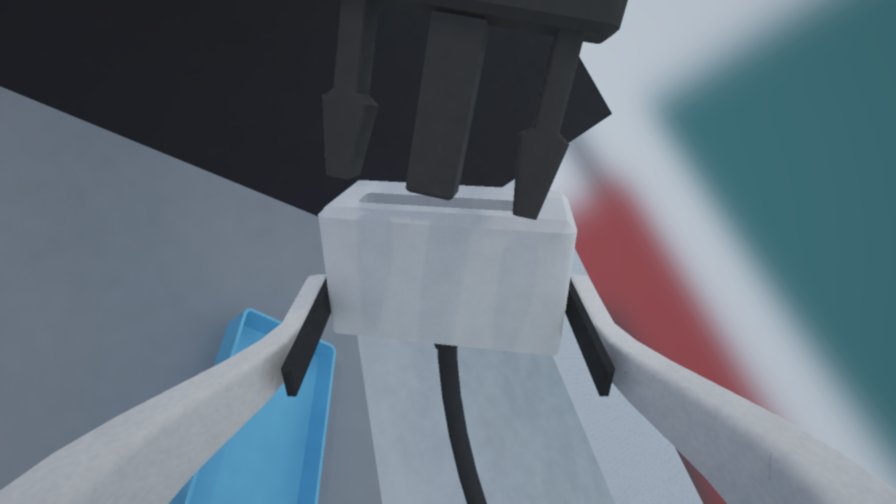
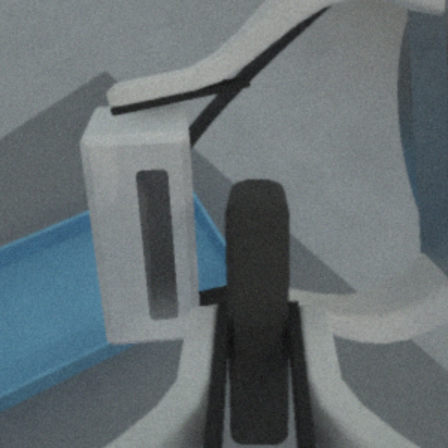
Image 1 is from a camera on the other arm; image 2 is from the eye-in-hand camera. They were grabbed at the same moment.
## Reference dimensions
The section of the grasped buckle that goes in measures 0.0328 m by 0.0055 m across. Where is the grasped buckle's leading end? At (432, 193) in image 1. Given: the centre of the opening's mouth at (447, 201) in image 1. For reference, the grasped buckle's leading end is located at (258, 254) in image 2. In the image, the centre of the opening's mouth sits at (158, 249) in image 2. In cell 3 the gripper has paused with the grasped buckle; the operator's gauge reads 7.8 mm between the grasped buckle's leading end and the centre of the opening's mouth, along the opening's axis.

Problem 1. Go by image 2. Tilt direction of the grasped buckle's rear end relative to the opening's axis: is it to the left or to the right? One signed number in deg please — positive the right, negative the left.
-7
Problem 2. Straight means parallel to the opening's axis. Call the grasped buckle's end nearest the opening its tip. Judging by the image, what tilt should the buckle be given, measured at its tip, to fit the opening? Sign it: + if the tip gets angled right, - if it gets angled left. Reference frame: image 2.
-7°
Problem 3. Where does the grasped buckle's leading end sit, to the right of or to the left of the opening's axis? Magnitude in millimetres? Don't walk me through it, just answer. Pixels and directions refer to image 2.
Right, 19.6 mm
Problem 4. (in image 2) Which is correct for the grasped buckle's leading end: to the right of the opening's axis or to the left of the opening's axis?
Right
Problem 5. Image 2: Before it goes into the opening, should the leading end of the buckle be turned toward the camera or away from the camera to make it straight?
toward
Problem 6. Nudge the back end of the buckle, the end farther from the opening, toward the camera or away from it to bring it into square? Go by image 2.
Away from it
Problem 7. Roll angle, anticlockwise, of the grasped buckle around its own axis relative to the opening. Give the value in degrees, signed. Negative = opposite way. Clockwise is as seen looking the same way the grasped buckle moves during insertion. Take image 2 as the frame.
-1
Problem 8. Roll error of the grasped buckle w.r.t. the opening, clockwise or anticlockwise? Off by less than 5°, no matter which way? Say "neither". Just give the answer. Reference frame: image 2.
neither
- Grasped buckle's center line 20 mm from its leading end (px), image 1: (458, 38)
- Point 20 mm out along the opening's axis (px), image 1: (447, 89)
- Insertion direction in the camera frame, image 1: [-0.01, 0.90, 0.43]
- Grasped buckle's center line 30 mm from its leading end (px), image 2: (258, 309)
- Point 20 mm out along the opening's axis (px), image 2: (157, 295)
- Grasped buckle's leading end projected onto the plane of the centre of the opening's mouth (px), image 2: (253, 238)
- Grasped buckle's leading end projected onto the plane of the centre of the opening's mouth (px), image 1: (432, 243)
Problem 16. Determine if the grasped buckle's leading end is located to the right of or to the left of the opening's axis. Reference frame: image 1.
Left
